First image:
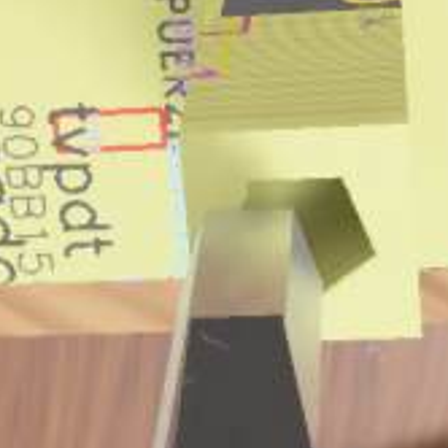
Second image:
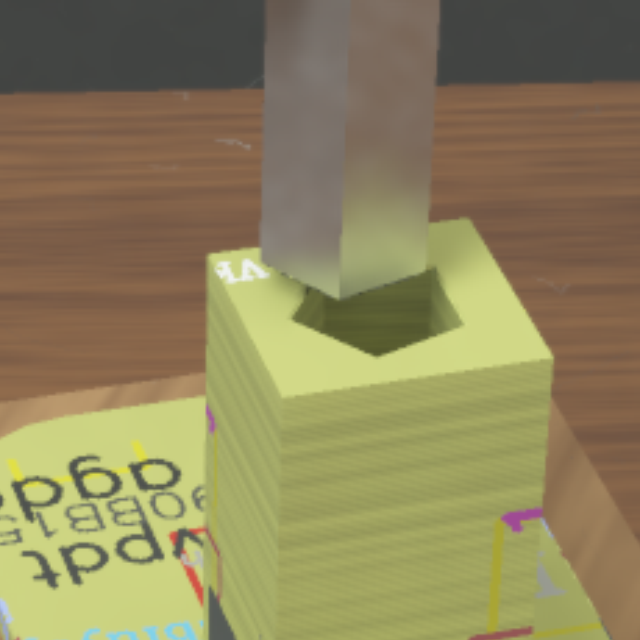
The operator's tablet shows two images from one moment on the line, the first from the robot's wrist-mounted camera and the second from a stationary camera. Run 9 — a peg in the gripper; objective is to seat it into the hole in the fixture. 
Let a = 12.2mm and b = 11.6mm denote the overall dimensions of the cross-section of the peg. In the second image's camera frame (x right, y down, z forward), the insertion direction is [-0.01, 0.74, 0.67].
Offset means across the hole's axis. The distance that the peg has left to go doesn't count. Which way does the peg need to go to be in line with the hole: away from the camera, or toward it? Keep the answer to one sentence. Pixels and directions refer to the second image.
It needs to go toward the camera.

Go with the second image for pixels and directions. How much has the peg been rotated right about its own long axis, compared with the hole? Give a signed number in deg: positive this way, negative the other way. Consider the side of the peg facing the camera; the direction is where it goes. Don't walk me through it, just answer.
-2

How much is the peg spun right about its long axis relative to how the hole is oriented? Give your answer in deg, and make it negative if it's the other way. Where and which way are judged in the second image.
-2

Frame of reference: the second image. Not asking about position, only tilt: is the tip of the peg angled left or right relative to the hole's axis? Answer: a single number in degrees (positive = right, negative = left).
0
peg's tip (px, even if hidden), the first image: (252, 259)
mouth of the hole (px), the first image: (300, 236)
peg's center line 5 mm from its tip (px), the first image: (249, 286)
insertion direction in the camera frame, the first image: [0.13, -0.32, 0.94]
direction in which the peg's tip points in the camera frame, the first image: [0.13, -0.32, 0.94]
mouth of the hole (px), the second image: (378, 305)
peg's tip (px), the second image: (344, 261)
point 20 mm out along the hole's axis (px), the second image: (388, 62)
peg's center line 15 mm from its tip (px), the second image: (350, 81)
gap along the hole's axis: 1 mm
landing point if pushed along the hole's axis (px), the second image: (343, 277)
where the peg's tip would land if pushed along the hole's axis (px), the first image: (252, 252)
